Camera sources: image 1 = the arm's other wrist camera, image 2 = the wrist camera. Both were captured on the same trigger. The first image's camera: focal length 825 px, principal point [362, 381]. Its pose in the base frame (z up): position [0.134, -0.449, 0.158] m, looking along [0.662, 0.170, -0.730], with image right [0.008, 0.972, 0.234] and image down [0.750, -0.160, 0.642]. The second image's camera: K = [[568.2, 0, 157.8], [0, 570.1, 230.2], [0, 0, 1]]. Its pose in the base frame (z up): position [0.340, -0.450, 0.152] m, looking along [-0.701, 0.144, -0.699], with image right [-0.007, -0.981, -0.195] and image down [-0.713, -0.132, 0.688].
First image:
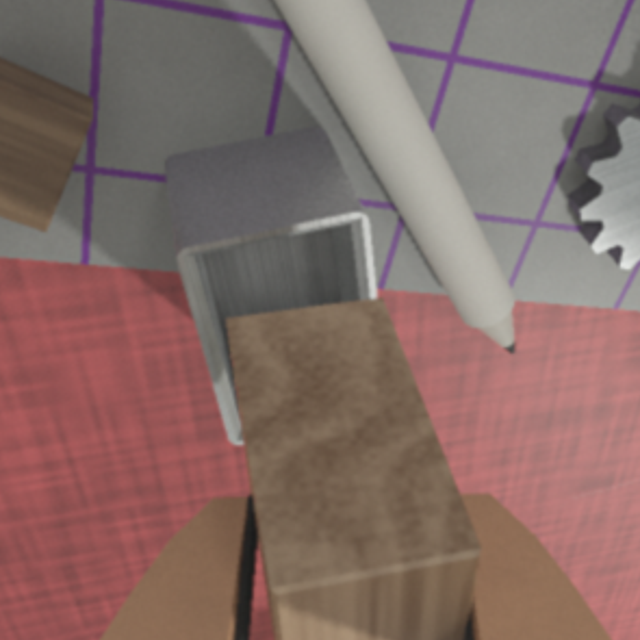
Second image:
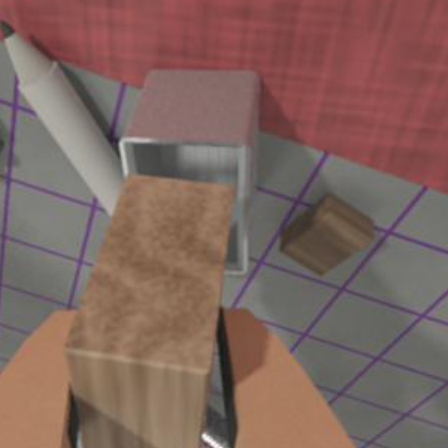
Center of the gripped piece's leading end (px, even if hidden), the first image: [309, 395]
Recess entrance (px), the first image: [293, 339]
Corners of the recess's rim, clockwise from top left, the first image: [194, 261], [353, 227], [373, 403], [242, 434]
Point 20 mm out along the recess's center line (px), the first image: [313, 410]
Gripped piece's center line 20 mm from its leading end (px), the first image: [331, 479]
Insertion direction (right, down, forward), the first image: [-0.23, -0.64, 0.73]
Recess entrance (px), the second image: [188, 212]
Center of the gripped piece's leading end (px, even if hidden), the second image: [178, 240]
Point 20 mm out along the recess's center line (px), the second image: [175, 264]
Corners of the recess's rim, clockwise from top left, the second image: [130, 147], [238, 151], [237, 267], [147, 260]
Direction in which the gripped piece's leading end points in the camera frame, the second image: [0.18, -0.67, 0.72]
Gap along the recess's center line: 14 mm
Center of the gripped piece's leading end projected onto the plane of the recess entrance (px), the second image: [186, 205]
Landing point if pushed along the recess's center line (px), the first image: [296, 348]

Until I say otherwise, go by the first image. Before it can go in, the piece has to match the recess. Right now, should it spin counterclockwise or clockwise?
counterclockwise

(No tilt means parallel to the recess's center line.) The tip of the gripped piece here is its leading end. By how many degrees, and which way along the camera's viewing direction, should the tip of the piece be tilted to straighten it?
1.7° away from the camera

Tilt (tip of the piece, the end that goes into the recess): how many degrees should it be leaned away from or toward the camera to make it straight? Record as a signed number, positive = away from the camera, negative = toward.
1.7°

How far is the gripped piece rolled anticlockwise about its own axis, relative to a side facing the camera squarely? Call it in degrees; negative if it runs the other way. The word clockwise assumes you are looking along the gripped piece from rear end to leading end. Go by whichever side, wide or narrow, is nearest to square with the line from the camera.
-7.9

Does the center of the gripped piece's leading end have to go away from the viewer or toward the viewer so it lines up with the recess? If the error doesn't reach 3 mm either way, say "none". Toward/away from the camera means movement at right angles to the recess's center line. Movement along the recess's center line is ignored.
none
